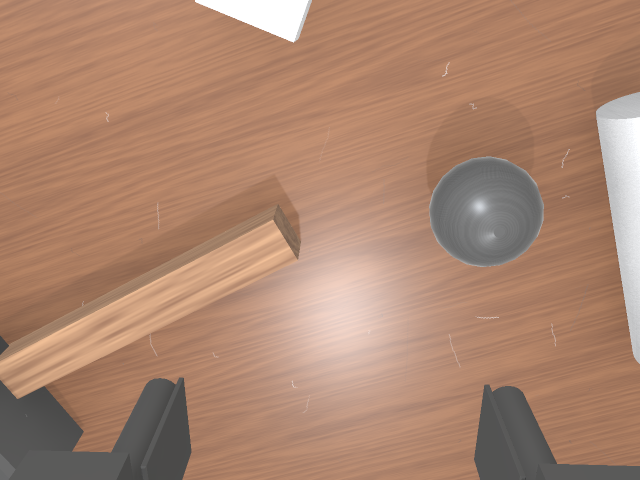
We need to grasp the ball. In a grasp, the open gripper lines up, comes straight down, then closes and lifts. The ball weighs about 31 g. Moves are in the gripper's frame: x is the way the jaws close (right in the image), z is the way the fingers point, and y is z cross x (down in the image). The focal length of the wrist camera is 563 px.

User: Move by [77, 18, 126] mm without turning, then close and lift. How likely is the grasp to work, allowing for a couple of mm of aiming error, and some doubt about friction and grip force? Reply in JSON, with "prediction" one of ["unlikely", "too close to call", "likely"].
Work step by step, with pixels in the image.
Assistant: Open fingertips: [426, 268] and [581, 271]
Their height above the table: 17 mm
Way in: clear.
The fingers overlap it by 20 mm from their tips.
They only catch its edge, so the first finger pushes it aside.
Answer: {"prediction": "unlikely"}
